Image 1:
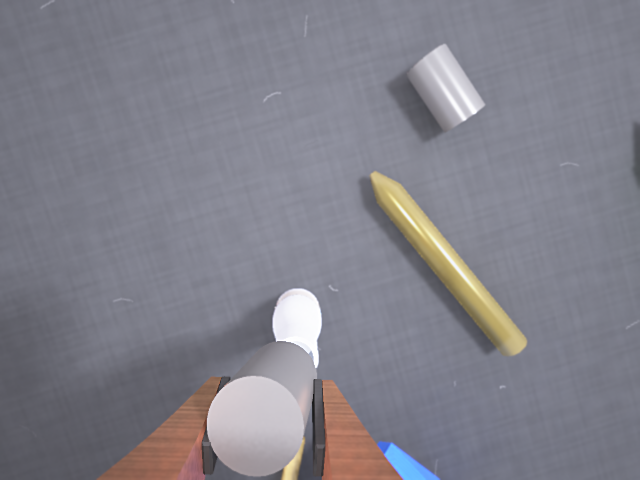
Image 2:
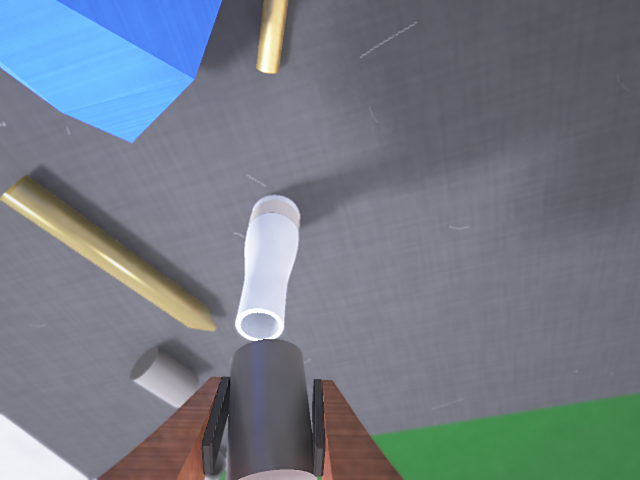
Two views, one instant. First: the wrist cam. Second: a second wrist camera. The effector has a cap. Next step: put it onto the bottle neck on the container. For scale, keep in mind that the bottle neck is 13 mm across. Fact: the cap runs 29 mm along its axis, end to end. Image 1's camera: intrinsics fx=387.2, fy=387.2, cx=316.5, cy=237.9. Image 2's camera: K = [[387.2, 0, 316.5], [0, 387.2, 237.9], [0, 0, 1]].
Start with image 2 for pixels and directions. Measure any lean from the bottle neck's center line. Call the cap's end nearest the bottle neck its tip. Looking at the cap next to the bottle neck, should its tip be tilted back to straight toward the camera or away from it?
Its tip should be tilted back away from the camera.

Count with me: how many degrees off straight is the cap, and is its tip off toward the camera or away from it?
4 degrees, toward the camera.
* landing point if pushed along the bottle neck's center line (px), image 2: [271, 325]
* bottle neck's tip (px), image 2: [259, 326]
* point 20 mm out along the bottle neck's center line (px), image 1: [293, 390]
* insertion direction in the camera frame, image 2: [-0.01, -0.57, 0.82]
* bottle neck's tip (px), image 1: [295, 359]

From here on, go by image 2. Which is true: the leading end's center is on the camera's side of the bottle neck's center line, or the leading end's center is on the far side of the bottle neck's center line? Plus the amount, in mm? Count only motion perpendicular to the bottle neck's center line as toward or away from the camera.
camera's side, 1 mm
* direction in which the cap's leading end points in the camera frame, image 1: [0.08, 0.04, 1.00]

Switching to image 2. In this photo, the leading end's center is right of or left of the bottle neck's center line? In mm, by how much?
right, 3 mm

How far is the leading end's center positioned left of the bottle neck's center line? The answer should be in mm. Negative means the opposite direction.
-3
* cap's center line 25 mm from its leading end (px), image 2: [271, 467]
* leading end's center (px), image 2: [267, 359]
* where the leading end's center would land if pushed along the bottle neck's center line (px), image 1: [284, 359]
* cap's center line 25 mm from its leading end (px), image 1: [259, 417]
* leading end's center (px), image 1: [282, 376]
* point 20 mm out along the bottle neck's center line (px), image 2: [250, 390]

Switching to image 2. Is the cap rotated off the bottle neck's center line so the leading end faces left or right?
left

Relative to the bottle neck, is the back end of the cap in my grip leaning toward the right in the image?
Yes

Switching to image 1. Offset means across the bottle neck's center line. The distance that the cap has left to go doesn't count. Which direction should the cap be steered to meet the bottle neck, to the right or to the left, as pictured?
It should be steered to the right.

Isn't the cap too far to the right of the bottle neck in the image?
No
